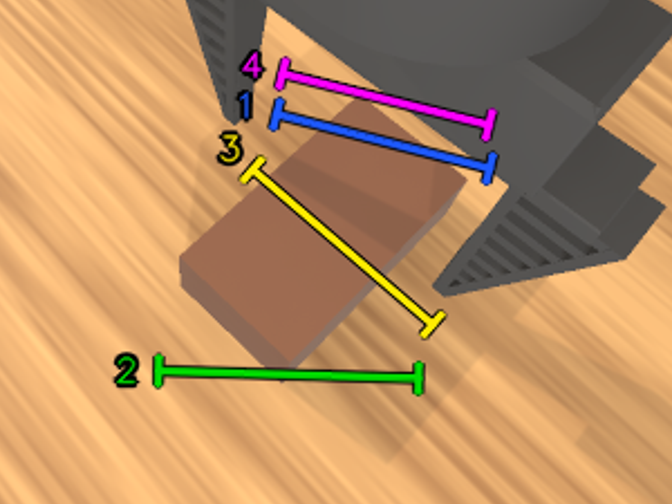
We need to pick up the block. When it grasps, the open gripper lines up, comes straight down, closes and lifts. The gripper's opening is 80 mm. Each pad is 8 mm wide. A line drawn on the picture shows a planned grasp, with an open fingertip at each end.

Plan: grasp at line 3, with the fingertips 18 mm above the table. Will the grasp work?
Yes.
